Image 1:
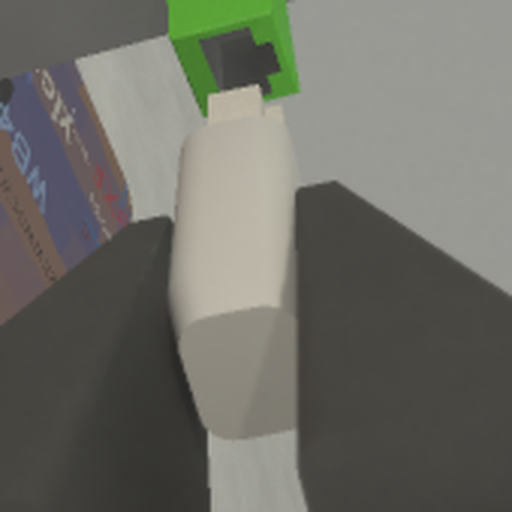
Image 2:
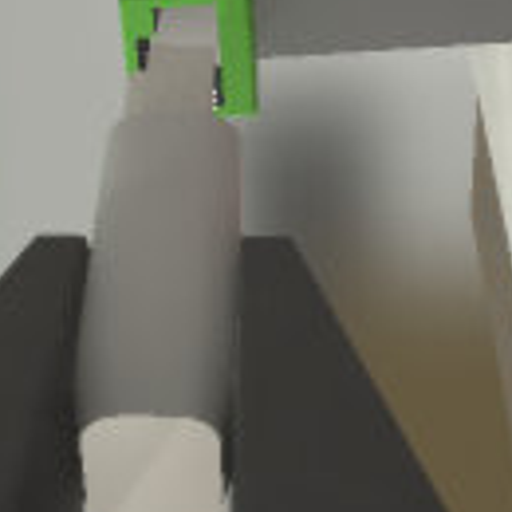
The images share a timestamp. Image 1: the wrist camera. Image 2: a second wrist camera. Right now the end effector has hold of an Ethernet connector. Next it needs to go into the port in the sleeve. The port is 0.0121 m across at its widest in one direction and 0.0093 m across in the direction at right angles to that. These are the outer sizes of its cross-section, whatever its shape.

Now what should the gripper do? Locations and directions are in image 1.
Swing the Ethernet connector's tail end 16 degrees away from the camera, pivoting on its tip. Twist it 4 degrees counterclockwise, as seen from its tail end. Move the Ethernet connector 0.7 mm towards the camera. Then slide it straight in.
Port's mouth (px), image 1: [236, 67]
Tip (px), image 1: [243, 128]
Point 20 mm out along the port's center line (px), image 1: [246, 165]
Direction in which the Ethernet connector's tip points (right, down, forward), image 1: [-0.08, -0.47, 0.88]
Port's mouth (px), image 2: [188, 58]
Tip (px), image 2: [183, 89]
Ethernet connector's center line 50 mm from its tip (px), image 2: [154, 461]
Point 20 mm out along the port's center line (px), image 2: [180, 122]
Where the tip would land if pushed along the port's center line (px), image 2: [188, 52]
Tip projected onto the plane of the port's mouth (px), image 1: [238, 71]
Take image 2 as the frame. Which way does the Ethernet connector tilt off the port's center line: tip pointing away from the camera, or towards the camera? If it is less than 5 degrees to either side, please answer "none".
Towards
